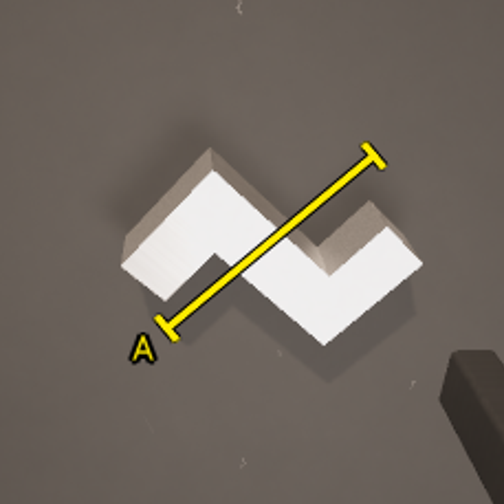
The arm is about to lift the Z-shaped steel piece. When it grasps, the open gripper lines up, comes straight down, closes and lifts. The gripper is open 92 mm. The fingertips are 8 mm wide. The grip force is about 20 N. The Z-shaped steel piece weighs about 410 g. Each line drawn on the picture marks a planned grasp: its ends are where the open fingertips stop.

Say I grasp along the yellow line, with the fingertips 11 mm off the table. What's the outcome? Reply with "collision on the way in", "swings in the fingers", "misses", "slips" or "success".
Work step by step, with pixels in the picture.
Open fingertips: [166, 328] and [373, 155]
Way in: clear.
The fingers overlap it by 12 mm from their tips.
Width at the pads: 19 mm
Once gripped, the pads press on it head-on.
Weight: about 410 g
Center of mass: [269, 249], 2 mm horizontally from the middle of where it's gripped
The pads can hold that.
Answer: success
